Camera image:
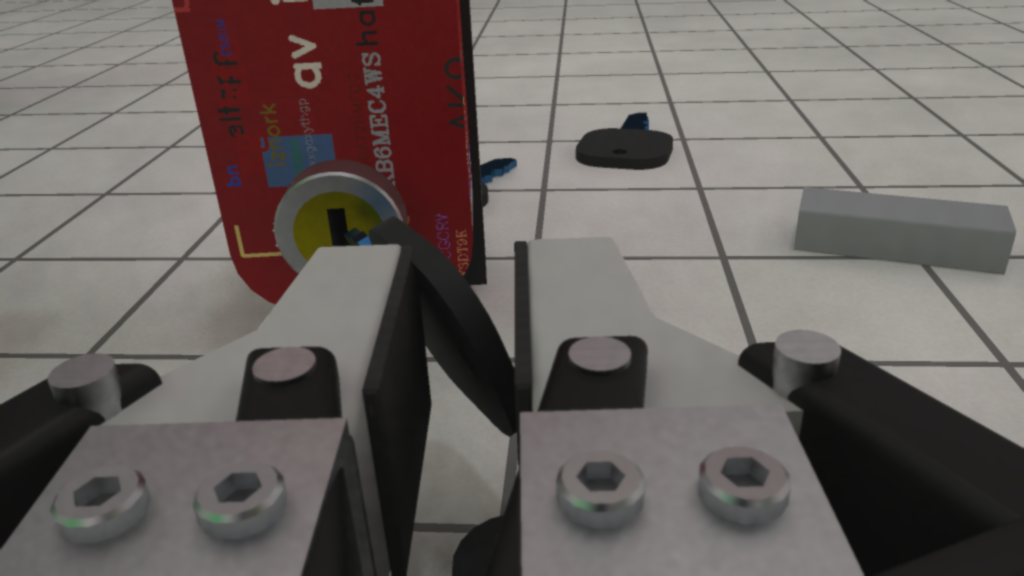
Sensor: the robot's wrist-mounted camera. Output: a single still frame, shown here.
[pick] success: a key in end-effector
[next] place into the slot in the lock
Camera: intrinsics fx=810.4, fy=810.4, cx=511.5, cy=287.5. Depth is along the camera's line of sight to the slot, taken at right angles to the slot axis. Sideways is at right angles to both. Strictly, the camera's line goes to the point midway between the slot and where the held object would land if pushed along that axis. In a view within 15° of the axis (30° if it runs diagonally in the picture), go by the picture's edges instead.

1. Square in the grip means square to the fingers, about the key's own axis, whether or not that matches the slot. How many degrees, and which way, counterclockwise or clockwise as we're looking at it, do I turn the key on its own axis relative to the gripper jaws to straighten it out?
19 degrees clockwise
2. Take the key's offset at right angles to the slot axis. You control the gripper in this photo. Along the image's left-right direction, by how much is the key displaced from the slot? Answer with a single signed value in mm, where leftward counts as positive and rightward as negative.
-1.9 mm
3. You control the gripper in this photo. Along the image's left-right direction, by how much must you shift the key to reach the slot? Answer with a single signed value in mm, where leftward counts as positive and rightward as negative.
+1.9 mm
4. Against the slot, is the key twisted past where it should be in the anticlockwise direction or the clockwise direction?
anticlockwise
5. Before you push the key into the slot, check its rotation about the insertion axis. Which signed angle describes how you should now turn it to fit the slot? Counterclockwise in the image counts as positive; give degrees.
-19°
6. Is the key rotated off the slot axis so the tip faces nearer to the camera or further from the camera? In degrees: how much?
13° further
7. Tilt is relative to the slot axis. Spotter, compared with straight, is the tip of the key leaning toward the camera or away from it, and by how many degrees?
Away from the camera, 13°
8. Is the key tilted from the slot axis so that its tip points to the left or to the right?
left
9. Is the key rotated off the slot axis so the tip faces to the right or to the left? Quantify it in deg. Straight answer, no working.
25° left
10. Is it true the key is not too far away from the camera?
Yes
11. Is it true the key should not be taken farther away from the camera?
No
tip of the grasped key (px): (352, 237)
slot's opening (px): (339, 234)
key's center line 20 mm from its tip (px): (410, 290)
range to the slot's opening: 12.4 cm
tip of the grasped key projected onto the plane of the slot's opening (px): (357, 223)
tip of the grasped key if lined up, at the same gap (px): (334, 248)
